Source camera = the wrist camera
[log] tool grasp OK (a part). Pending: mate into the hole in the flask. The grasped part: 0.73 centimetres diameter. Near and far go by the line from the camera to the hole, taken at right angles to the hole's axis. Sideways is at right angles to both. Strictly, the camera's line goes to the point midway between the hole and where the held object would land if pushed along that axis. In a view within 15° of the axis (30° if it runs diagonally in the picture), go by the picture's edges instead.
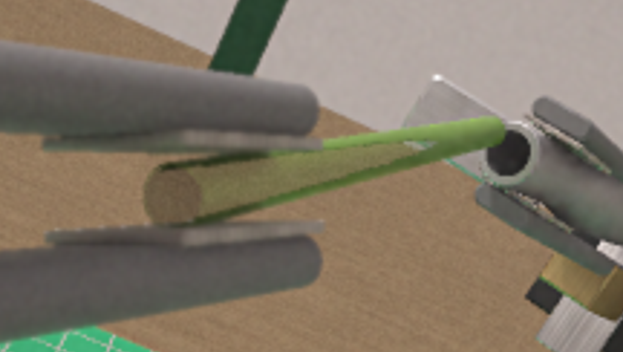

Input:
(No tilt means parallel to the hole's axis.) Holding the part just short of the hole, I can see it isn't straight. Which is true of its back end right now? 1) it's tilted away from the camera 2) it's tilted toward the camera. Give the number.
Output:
2

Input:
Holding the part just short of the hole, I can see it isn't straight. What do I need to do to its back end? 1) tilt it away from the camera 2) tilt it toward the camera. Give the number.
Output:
1

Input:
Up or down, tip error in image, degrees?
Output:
Up 8°

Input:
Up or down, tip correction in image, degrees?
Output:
Down 8°

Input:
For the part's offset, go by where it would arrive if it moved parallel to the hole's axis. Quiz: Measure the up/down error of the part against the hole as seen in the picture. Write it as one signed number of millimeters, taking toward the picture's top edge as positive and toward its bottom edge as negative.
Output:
+2.8 mm

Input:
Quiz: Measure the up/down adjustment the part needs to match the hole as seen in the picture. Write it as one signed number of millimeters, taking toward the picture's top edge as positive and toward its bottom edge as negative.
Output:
-2.8 mm

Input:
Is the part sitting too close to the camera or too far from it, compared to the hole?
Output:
Too far
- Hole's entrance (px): [508, 153]
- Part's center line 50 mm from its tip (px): [440, 141]
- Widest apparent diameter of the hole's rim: 48 px
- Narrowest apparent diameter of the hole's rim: 43 px
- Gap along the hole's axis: 10.8 mm
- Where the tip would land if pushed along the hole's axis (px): [507, 140]
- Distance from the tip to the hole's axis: 3.3 mm
